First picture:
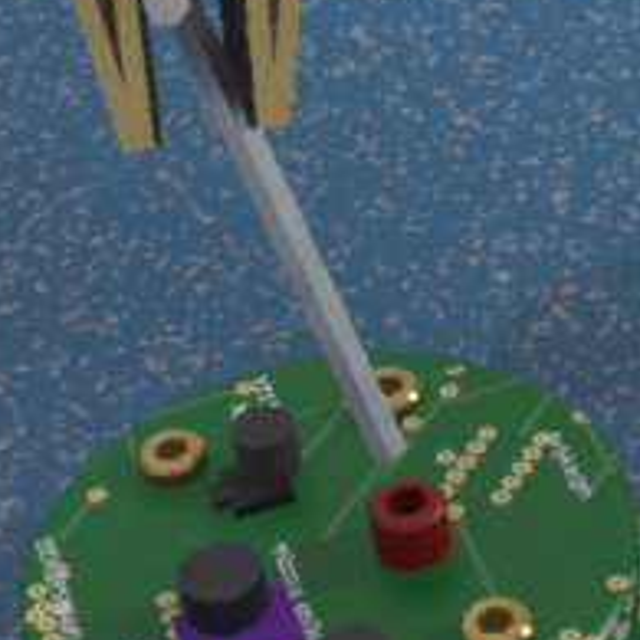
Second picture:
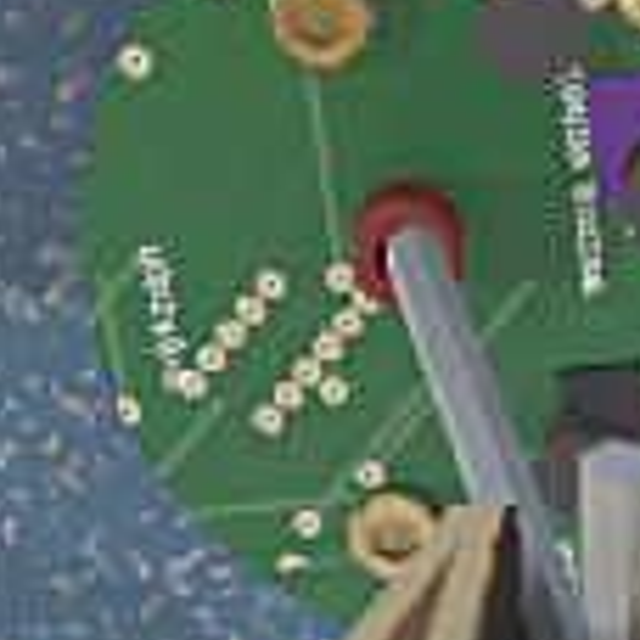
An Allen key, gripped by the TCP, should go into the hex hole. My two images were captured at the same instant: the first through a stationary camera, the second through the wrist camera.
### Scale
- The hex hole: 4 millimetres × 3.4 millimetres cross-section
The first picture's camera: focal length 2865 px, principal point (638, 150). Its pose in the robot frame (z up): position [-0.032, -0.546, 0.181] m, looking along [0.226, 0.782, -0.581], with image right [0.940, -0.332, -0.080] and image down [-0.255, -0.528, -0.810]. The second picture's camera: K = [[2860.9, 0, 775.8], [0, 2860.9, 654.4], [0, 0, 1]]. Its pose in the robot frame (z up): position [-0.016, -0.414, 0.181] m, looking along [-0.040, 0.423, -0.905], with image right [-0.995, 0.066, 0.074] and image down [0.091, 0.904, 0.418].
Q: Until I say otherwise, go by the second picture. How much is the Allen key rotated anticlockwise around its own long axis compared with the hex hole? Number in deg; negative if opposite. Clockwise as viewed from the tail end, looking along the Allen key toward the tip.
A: -5
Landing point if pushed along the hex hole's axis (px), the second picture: (416, 207)
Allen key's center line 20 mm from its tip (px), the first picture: (297, 251)
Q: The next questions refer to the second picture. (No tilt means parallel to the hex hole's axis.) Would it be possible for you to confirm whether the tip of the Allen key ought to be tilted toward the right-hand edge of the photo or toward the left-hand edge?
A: It ought to be tilted toward the right-hand edge.
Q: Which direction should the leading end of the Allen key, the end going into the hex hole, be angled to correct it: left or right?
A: right
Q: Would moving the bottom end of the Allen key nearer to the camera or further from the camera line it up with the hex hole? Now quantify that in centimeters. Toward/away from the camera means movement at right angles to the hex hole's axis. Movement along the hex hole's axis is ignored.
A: 0.31 cm further
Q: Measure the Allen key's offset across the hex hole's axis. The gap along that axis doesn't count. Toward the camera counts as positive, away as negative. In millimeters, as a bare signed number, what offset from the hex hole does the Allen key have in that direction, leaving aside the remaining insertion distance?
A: 3.1
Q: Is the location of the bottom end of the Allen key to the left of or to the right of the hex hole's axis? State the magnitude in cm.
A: 0.03 cm right
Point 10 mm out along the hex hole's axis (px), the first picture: (390, 412)
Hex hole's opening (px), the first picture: (406, 501)
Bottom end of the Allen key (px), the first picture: (390, 453)
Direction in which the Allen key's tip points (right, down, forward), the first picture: [0.34, 0.84, 0.42]
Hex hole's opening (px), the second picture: (404, 257)
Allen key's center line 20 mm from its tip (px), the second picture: (483, 438)
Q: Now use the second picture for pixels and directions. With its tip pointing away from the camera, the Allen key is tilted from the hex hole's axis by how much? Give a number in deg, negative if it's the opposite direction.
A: -10
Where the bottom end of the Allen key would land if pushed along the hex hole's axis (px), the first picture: (403, 526)
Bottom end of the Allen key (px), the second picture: (410, 248)
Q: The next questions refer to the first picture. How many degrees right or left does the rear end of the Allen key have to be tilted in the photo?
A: 13° right.
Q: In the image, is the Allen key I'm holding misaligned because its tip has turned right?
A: Yes
